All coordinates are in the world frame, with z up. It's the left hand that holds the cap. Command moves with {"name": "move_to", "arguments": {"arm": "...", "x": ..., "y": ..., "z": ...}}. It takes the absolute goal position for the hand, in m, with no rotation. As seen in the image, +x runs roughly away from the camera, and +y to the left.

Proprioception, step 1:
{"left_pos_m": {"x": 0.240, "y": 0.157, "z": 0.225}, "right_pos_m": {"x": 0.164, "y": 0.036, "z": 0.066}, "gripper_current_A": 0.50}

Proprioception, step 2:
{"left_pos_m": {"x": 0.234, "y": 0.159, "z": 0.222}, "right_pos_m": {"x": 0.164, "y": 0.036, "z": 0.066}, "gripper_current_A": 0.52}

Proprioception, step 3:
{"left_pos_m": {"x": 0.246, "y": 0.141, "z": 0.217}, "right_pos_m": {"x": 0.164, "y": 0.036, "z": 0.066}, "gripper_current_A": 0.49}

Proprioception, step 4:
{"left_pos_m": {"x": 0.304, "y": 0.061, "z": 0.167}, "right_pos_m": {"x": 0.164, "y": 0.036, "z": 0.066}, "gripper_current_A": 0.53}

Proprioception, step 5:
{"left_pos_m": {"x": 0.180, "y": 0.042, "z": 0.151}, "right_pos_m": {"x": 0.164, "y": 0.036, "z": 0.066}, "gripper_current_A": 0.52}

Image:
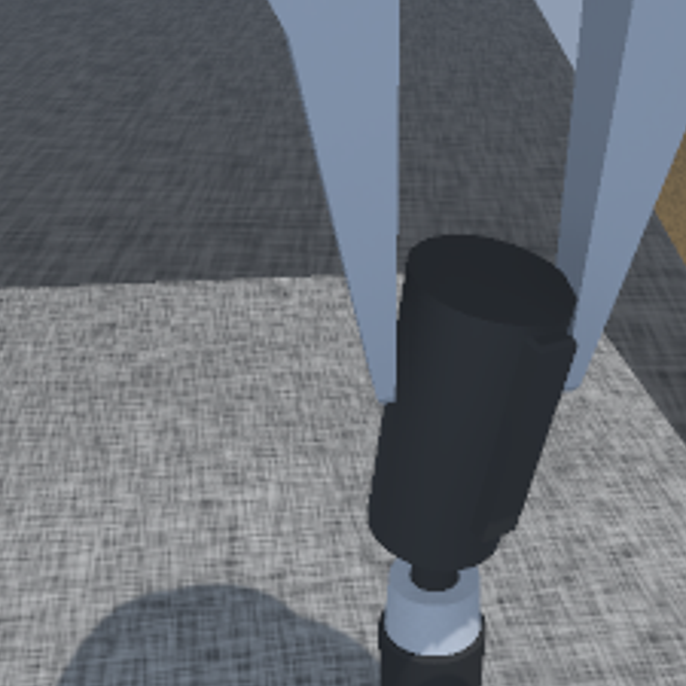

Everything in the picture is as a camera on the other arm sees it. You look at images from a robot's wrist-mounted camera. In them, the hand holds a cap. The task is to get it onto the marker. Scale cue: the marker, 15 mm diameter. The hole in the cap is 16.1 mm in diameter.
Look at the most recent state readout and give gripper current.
0.52 A
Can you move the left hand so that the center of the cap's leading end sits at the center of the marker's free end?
{"name": "move_to", "arguments": {"arm": "left", "x": 0.183, "y": 0.042, "z": 0.146}}
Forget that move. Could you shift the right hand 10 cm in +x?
{"name": "move_to", "arguments": {"arm": "right", "x": 0.264, "y": 0.036, "z": 0.066}}
